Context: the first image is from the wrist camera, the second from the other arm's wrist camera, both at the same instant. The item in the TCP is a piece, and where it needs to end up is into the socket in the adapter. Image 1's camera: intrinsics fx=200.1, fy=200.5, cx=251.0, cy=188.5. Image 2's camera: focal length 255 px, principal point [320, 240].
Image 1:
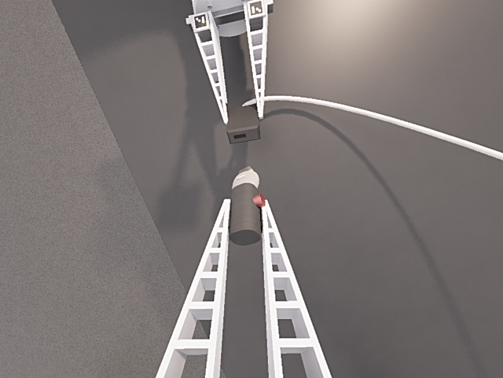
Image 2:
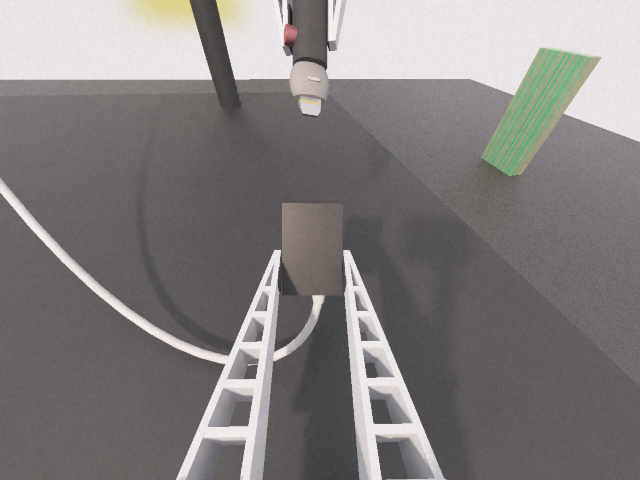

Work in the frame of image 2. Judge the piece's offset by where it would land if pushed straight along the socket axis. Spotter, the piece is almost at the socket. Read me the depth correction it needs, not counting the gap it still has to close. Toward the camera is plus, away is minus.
+3.4 mm
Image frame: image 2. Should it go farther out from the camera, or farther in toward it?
Farther in toward the camera, 3.4 mm.
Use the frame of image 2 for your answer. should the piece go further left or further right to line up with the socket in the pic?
further right
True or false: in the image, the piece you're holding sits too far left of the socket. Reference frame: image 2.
True
